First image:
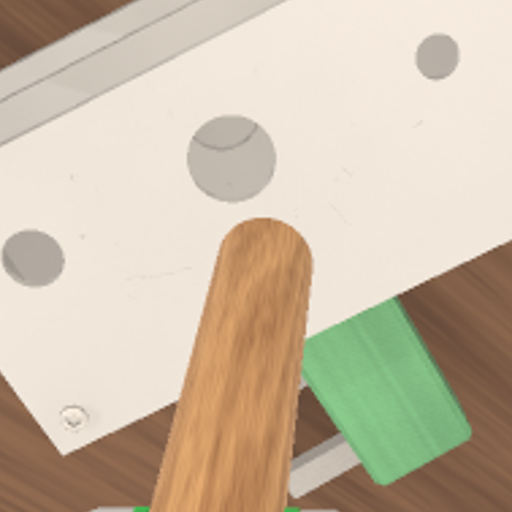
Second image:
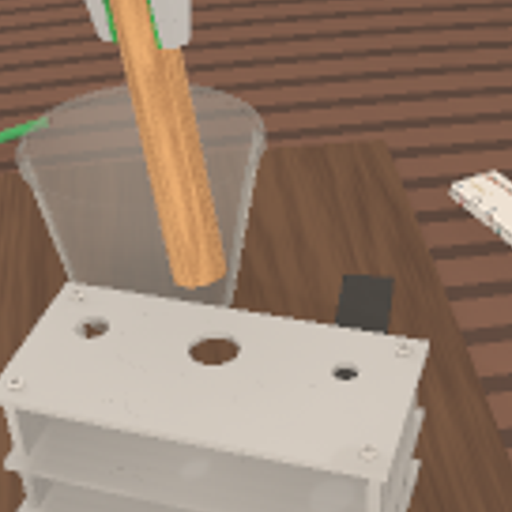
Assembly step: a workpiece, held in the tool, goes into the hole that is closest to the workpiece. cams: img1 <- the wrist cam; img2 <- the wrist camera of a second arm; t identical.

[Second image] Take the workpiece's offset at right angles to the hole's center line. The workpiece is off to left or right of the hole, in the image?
Left

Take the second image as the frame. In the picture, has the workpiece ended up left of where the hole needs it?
Yes

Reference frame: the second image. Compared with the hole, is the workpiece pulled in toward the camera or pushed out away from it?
Pulled in

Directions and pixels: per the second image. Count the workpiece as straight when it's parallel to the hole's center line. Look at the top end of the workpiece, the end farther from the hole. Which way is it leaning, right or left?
Left

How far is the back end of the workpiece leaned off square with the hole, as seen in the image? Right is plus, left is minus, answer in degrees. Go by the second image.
-7°

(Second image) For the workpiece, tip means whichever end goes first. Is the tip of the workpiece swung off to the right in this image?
Yes.

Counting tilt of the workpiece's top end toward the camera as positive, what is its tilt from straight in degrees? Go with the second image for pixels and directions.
-7°

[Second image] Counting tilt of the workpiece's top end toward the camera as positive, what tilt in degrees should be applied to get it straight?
7°
